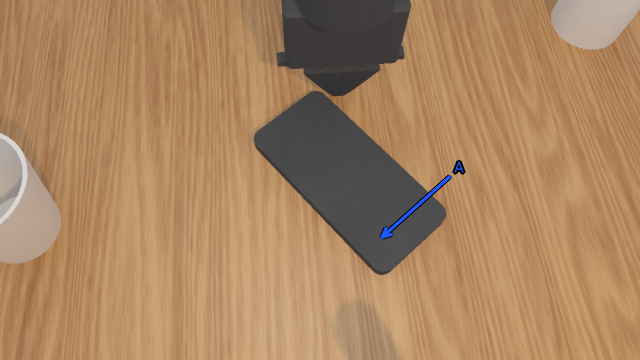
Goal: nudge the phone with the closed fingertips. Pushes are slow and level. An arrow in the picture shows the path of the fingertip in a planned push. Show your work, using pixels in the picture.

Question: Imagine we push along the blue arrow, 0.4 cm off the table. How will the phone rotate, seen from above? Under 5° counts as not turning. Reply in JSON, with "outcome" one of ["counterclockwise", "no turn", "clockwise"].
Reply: Center of mass: (346, 176)
Path: (449, 176) to (382, 236)
Looking along the push, its line passes 5.8 cm left of the center of mass.
Pushing on the left turns it clockwise.
Answer: {"outcome": "clockwise"}
